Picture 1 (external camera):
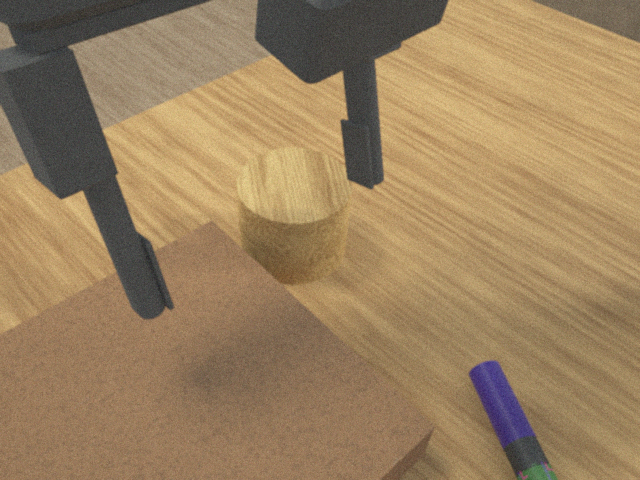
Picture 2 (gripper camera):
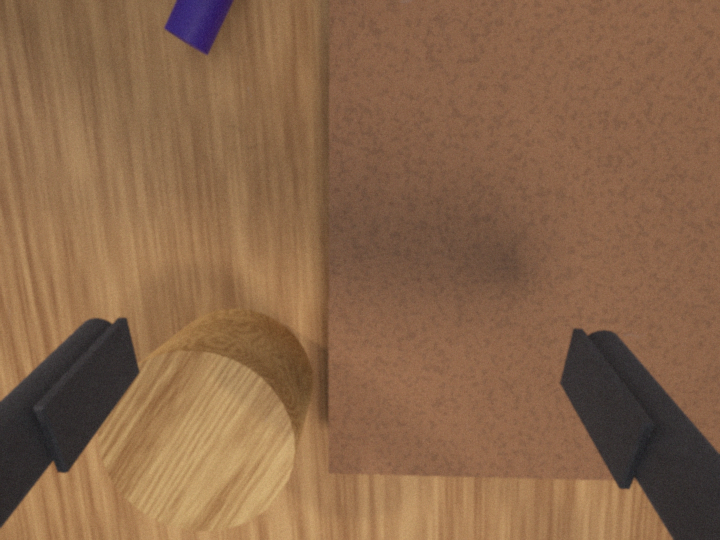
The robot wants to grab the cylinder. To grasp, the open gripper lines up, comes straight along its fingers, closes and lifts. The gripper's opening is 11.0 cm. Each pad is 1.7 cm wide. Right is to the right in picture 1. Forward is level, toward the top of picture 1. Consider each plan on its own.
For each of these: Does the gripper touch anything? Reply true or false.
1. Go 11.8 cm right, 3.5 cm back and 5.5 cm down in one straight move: true
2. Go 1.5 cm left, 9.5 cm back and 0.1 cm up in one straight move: false
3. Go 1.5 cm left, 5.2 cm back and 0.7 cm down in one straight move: false
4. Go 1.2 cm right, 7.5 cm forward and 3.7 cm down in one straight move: false
